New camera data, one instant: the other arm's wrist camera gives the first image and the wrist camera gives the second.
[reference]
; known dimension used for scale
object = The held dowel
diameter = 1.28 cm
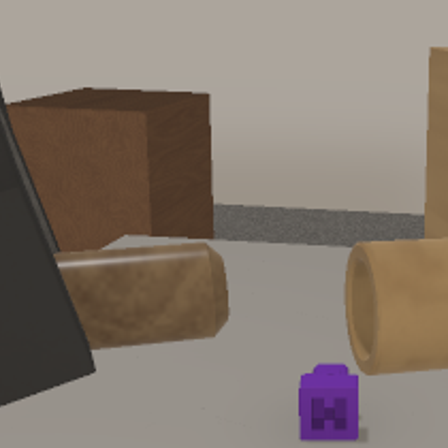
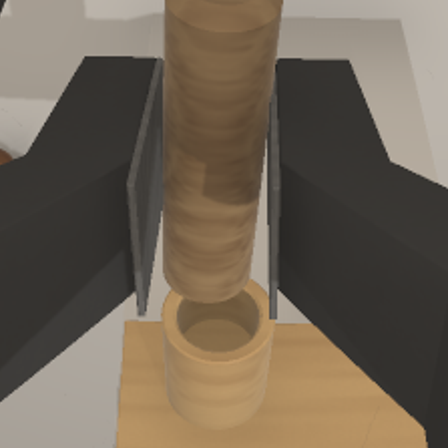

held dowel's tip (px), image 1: (224, 288)
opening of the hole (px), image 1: (360, 309)
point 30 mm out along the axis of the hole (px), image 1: (143, 323)
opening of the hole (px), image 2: (218, 314)
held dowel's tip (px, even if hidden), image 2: (206, 275)
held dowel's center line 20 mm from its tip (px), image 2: (211, 186)
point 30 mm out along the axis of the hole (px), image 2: (222, 206)
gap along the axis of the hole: 19.5 mm
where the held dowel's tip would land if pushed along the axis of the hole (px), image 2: (205, 338)
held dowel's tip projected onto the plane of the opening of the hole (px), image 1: (364, 280)

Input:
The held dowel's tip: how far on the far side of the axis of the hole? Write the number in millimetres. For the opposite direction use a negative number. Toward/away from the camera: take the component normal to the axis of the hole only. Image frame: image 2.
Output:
-4.8

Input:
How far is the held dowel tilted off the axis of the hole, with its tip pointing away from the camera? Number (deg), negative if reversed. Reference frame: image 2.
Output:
-2

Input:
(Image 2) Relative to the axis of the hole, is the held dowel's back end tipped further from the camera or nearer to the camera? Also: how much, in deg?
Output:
2° further
